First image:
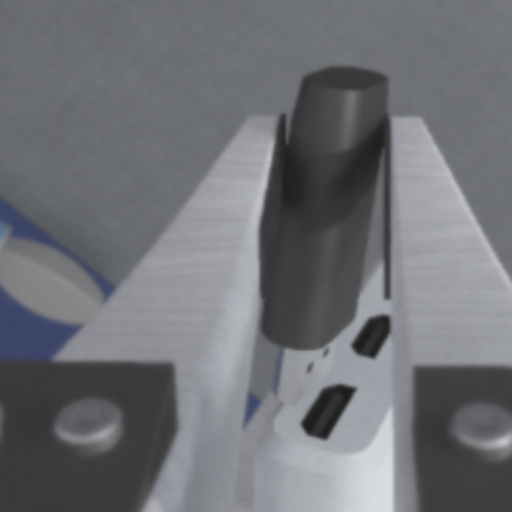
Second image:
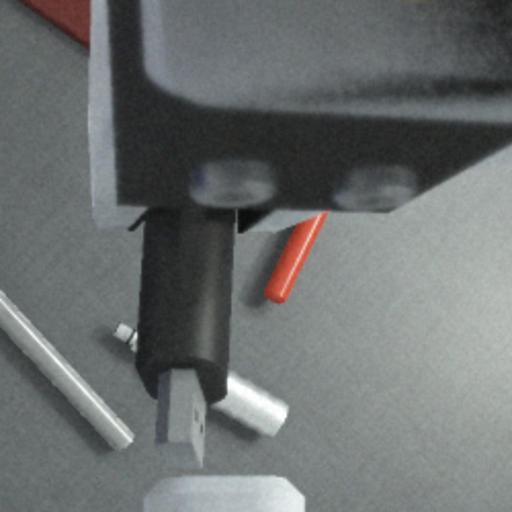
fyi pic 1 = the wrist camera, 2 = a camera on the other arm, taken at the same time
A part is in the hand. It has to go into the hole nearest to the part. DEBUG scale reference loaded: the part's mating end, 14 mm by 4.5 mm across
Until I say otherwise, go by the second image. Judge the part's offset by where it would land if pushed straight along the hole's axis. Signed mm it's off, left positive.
4.4 mm
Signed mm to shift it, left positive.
-4.4 mm
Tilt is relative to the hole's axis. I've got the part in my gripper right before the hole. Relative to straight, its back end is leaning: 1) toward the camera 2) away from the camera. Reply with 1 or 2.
2
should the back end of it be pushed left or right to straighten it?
left
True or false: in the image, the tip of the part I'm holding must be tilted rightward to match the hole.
True
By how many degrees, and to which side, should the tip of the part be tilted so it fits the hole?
3° to the right
